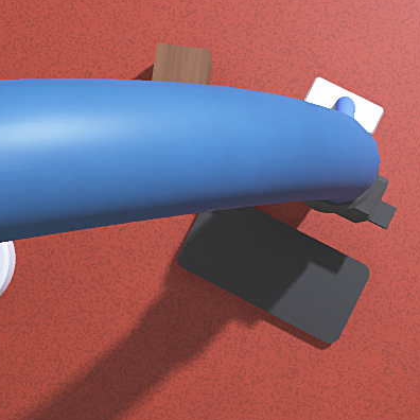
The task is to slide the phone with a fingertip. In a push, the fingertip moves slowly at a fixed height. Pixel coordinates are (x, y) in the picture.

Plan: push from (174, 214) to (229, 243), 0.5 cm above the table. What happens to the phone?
It slides along with almost no turn.
